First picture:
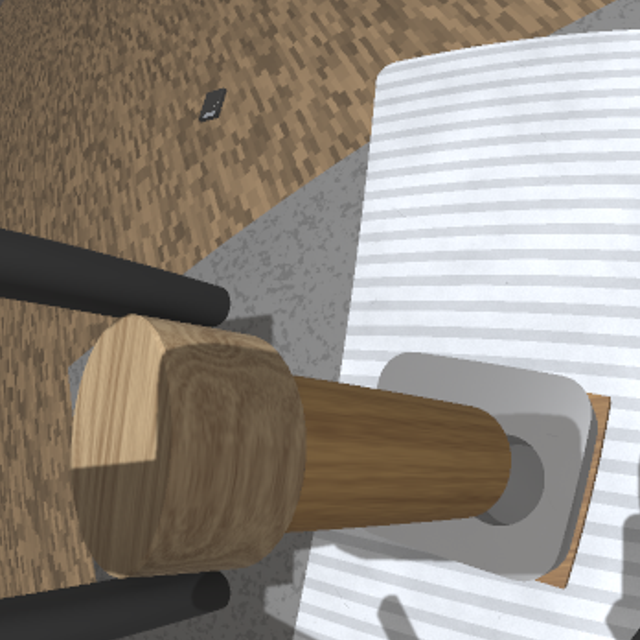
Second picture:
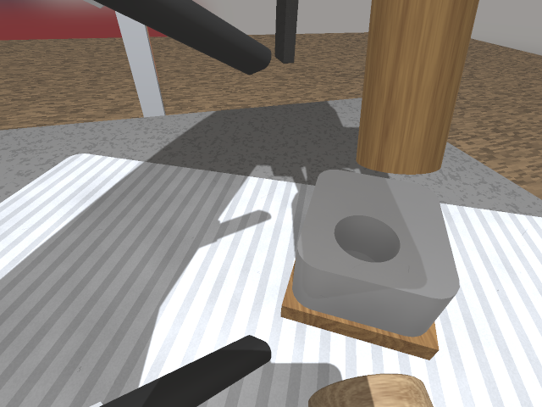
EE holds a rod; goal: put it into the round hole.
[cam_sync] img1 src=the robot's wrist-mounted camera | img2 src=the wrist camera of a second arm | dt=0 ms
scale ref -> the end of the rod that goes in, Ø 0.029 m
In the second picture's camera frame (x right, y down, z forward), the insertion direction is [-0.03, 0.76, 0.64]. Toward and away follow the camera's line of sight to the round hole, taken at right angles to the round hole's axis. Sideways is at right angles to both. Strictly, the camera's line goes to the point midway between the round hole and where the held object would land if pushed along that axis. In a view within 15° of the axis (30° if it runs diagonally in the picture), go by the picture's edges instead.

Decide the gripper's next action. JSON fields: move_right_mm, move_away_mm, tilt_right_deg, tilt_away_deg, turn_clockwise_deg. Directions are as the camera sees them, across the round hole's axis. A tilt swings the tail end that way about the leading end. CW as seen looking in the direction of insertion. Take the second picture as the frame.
{"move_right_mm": -1.2, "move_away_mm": -1.7, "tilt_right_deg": 10, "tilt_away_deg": -12, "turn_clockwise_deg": 0}
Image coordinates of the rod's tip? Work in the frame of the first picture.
(462, 461)
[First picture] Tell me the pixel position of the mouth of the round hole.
(500, 479)
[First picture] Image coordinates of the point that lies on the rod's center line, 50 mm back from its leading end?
(324, 455)
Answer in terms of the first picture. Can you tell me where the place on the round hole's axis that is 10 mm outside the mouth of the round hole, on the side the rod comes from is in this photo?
(493, 477)
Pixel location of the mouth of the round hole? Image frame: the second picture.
(366, 236)
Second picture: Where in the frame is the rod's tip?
(396, 161)
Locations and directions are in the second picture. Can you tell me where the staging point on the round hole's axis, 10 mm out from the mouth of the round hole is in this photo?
(372, 220)
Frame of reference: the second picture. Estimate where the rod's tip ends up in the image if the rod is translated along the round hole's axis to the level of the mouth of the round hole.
(370, 235)
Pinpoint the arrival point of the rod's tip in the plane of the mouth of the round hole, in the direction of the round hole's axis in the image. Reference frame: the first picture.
(497, 474)
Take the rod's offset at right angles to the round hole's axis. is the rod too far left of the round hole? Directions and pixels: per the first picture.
yes
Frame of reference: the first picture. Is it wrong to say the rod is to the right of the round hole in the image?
Yes
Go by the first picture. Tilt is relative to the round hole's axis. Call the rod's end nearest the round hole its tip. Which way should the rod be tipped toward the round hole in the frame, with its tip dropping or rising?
dropping
